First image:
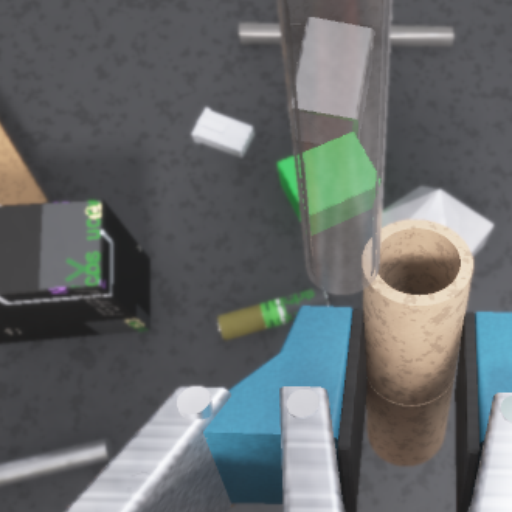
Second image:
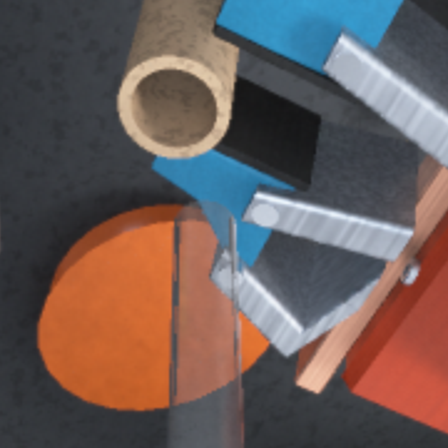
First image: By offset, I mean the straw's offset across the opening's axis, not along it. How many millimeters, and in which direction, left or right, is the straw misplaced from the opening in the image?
11 mm, left
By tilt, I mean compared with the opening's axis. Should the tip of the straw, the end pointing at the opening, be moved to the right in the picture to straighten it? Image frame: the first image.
Yes
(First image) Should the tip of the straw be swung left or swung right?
It should be swung right.
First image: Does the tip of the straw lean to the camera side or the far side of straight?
It leans to the far side, by 5°.
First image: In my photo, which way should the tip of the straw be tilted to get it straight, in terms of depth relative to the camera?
Toward the camera
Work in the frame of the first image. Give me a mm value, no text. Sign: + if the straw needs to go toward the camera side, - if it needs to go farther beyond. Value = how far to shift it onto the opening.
-10
